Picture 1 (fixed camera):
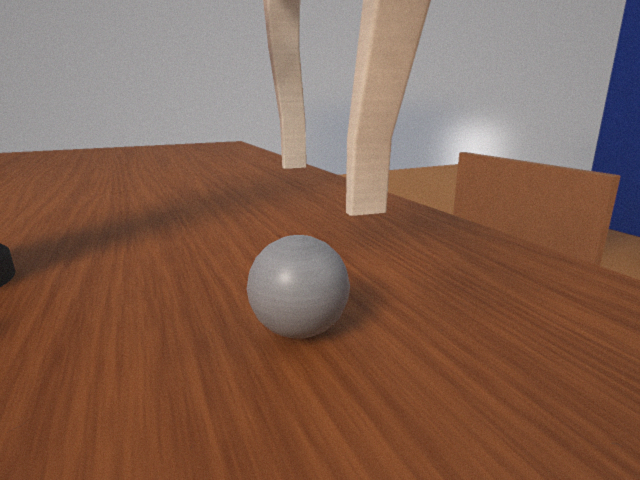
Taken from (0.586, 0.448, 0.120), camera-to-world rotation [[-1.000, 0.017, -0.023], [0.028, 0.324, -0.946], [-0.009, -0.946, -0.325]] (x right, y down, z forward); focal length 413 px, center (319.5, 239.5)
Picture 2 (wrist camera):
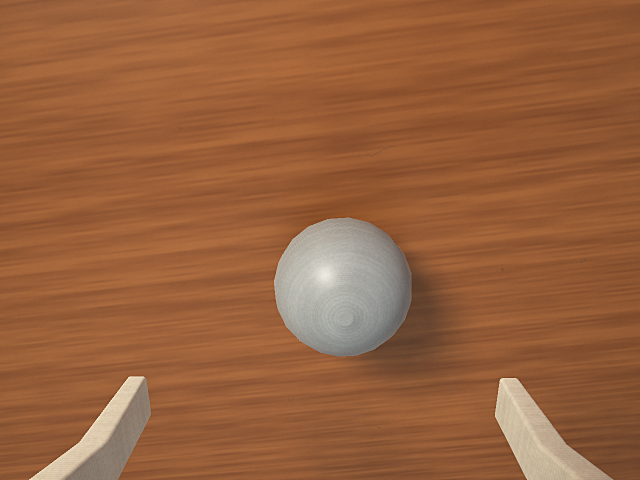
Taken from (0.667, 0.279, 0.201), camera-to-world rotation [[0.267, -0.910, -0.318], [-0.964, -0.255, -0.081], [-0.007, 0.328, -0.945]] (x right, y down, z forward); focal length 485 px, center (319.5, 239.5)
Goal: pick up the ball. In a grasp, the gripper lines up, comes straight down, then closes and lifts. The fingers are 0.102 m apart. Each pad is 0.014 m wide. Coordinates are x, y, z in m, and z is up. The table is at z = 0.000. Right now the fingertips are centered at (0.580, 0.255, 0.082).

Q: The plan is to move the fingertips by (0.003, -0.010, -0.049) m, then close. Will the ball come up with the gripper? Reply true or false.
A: true
